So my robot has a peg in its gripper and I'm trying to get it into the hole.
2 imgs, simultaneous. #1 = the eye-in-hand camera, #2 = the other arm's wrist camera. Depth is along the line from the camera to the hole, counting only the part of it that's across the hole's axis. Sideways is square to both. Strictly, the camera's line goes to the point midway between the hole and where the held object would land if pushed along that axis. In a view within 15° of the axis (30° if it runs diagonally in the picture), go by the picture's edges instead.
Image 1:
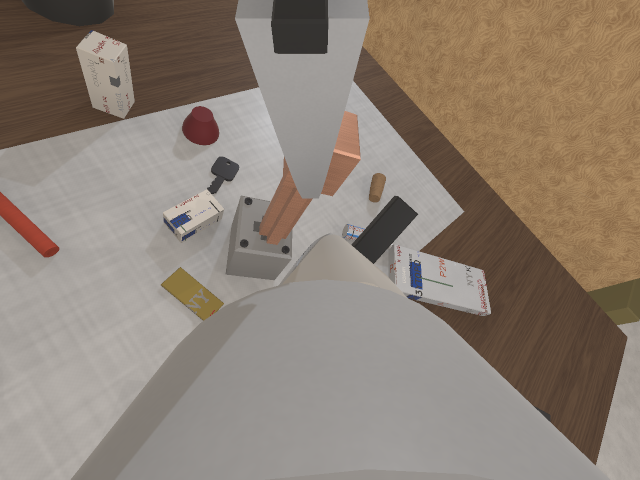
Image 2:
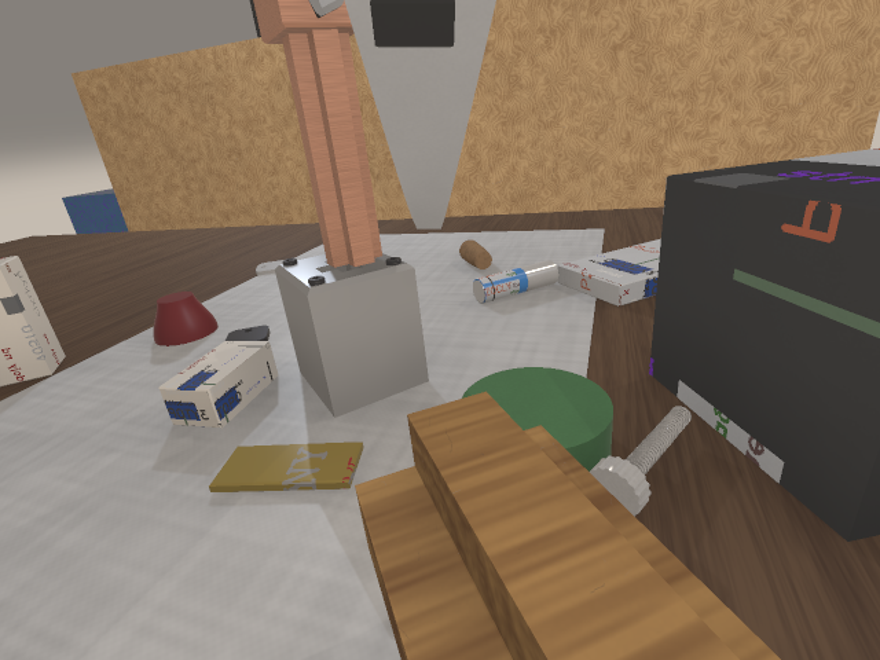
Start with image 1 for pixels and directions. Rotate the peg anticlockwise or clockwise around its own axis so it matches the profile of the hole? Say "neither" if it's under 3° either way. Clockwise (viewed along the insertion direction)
neither

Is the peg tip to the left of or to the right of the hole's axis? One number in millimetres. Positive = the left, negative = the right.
-5

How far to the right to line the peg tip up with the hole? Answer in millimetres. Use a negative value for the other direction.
-5

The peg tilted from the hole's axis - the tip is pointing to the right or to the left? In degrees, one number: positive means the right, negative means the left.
0

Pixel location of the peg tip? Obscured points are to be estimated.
(272, 231)

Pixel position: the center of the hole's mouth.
(267, 228)

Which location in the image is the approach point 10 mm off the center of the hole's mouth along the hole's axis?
(270, 221)

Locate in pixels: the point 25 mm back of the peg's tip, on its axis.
(282, 214)

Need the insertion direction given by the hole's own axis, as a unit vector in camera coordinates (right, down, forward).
[-0.37, 0.41, 0.84]

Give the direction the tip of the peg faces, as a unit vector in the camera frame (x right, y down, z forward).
[-0.37, 0.41, 0.84]

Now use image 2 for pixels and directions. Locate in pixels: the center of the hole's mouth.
(343, 264)

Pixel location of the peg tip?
(355, 259)

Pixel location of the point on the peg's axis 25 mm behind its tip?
(343, 191)

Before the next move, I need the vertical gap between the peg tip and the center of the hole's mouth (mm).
1

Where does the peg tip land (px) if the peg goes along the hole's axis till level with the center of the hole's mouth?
(355, 263)

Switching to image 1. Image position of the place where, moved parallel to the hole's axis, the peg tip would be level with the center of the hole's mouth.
(272, 232)

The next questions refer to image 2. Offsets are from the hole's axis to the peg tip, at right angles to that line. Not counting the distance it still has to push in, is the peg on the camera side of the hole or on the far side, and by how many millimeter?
On the camera side, 2 mm.

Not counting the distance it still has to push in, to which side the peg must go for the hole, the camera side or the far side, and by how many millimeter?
To the far side, 2 mm.
